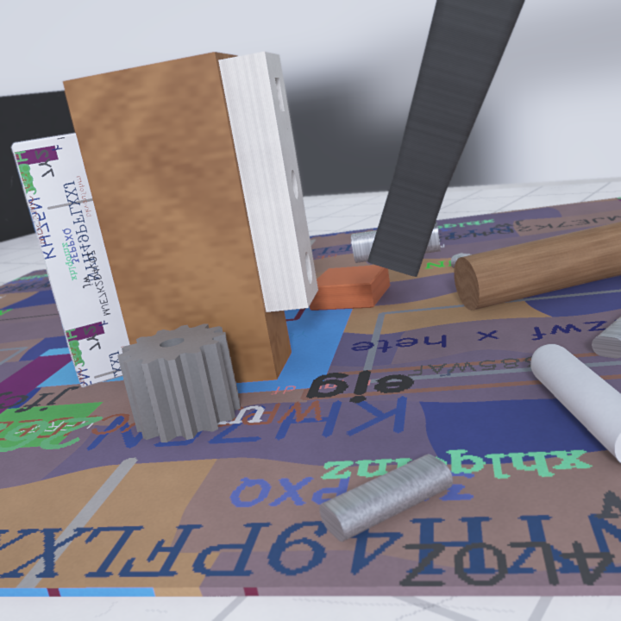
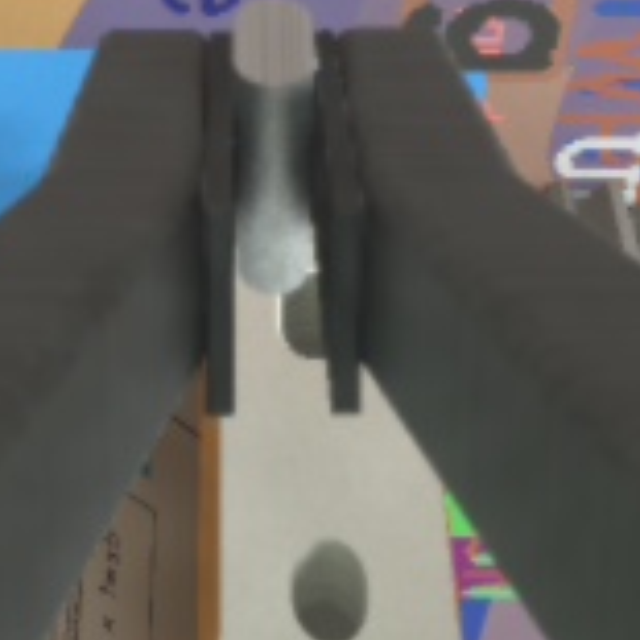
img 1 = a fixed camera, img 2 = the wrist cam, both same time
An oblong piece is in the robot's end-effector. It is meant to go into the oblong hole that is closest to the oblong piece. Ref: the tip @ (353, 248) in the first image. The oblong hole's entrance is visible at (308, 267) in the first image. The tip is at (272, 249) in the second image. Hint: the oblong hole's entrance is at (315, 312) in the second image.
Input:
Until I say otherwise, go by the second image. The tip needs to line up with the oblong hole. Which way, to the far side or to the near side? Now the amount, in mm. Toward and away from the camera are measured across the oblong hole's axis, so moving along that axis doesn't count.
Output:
3.8 mm to the far side
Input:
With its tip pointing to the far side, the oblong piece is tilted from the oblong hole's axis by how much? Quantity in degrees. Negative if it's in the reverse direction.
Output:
1.3
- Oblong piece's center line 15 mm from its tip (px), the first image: (399, 241)
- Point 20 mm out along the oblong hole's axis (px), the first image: (369, 260)
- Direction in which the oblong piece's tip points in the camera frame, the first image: [-0.97, 0.12, 0.21]
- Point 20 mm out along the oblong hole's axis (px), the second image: (321, 181)
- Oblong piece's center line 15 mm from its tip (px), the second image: (272, 141)
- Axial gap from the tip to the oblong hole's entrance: 14.9 mm
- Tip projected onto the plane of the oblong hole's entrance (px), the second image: (270, 344)
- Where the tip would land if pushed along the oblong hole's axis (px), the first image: (309, 254)
